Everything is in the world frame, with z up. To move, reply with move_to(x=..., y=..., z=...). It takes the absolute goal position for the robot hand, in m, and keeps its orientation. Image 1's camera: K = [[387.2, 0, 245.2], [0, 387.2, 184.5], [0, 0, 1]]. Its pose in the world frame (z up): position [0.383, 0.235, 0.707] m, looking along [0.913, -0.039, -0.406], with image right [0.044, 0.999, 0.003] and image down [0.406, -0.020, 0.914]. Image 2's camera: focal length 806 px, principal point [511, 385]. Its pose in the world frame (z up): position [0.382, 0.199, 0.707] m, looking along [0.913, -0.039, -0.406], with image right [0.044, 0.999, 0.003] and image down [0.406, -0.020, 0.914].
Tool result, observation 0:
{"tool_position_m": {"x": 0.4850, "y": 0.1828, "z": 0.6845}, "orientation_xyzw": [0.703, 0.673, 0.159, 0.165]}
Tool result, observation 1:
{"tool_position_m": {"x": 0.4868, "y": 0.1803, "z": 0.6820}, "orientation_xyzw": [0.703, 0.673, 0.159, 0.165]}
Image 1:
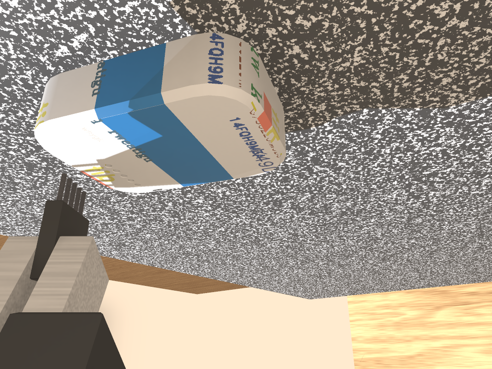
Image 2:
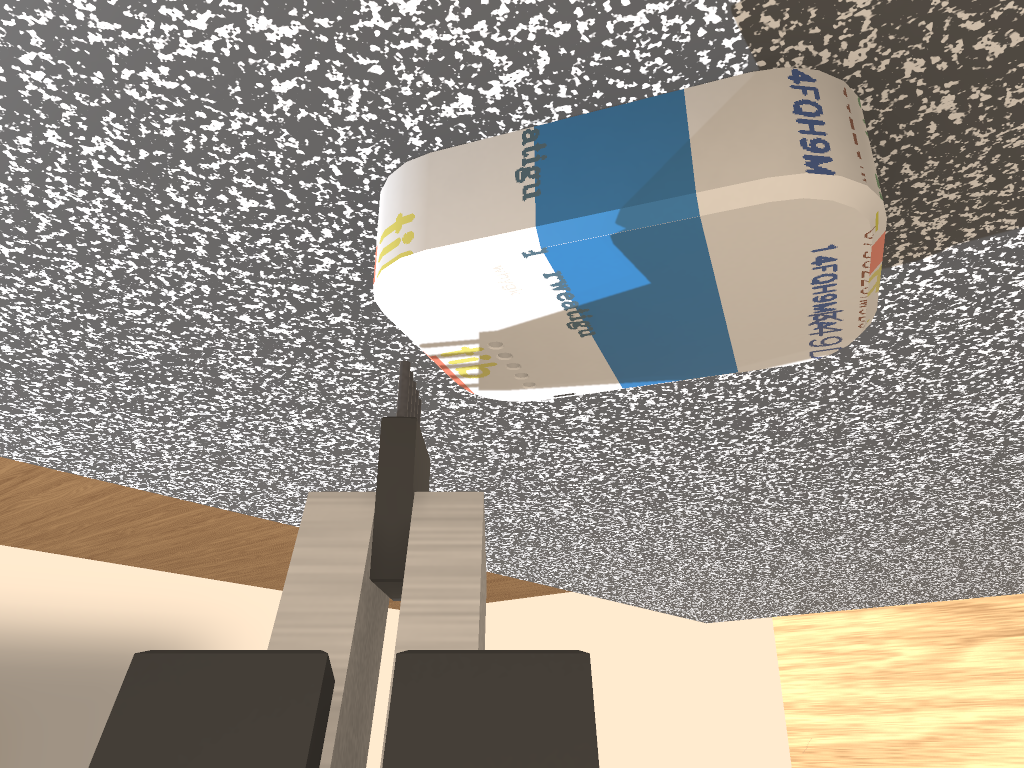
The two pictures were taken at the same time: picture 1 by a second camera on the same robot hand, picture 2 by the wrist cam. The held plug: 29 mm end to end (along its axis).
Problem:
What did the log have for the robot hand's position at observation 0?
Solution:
{"x": 0.4850, "y": 0.1828, "z": 0.6845}
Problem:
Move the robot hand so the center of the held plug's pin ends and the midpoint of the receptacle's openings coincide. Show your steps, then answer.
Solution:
Now at {"x": 0.4868, "y": 0.1803, "z": 0.6820}
Move by {"x": -0.0003, "y": 0.0145, "z": -0.0020}
x: 0.4868 - 0.0003 = 0.4865
y: 0.1803 + 0.0145 = 0.1948
z: 0.6820 - 0.0020 = 0.6800
Final answer: move_to(x=0.4865, y=0.1948, z=0.6800)
